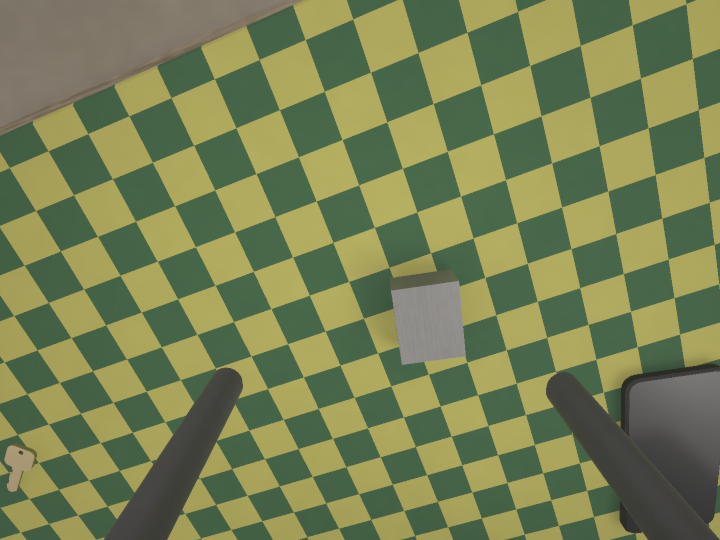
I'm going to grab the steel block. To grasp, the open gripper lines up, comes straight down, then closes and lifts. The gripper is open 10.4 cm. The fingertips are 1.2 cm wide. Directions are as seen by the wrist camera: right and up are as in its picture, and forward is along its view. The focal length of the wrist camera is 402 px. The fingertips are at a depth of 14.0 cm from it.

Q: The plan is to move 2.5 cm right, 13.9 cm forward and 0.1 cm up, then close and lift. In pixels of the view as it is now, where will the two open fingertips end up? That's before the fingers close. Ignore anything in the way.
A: (337, 324) and (487, 326)

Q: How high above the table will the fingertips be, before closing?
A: 0.6 cm

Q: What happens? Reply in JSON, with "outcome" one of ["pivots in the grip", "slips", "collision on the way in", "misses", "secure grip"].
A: {"outcome": "secure grip"}

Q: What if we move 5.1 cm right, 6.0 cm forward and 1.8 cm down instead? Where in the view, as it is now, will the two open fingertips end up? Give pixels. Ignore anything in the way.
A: (380, 383) and (590, 386)

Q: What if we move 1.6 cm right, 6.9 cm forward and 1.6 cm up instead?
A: (313, 314) and (514, 316)

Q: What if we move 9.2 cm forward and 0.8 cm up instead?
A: (289, 323) and (471, 325)

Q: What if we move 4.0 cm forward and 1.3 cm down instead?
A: (269, 384) and (502, 388)
